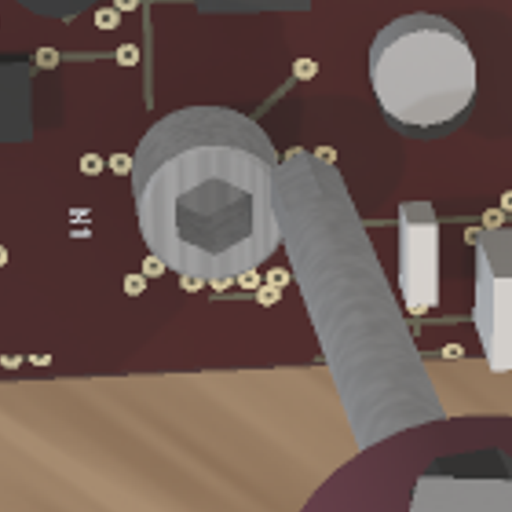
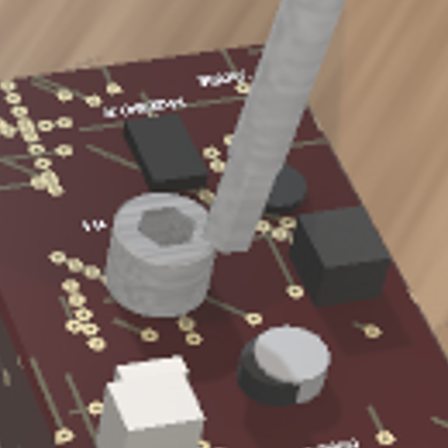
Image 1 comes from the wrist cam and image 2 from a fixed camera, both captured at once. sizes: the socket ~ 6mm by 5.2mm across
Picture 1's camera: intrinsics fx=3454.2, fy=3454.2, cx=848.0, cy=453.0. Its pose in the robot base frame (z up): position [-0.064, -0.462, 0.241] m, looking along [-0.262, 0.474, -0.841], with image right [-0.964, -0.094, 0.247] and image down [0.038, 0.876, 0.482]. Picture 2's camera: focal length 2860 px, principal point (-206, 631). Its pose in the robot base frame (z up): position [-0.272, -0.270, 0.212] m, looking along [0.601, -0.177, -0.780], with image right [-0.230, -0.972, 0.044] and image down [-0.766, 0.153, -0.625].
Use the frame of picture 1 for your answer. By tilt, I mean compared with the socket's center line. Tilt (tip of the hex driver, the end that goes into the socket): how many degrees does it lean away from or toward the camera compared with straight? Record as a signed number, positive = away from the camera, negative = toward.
6°

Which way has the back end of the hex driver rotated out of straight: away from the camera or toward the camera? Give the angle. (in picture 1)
Toward the camera, 6°

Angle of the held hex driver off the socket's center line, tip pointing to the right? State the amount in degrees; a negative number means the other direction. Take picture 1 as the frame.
-2

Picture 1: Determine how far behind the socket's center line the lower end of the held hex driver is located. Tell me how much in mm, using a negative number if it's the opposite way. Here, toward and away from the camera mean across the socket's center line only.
-2.2

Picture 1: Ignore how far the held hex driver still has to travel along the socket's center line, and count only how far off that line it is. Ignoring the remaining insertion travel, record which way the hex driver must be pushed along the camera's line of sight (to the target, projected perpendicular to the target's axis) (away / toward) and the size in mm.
Away, 2.2 mm
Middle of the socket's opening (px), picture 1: (214, 216)
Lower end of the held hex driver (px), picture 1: (303, 185)
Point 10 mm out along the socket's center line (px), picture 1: (228, 280)
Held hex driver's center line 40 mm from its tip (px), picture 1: (389, 400)
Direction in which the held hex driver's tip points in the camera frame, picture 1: [-0.26, -0.38, 0.89]
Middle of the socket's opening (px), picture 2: (166, 226)
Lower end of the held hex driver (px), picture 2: (226, 238)
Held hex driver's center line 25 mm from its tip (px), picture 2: (303, 29)
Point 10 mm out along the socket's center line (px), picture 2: (182, 147)
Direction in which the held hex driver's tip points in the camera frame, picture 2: [-0.16, 0.63, 0.76]
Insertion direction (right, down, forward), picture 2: [-0.04, 0.62, 0.78]
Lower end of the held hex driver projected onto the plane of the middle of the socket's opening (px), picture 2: (220, 261)
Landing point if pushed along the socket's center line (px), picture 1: (298, 166)

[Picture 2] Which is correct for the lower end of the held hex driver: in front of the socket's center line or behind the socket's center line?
In front

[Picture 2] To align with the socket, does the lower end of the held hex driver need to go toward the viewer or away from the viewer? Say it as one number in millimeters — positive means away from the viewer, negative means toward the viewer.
3.5
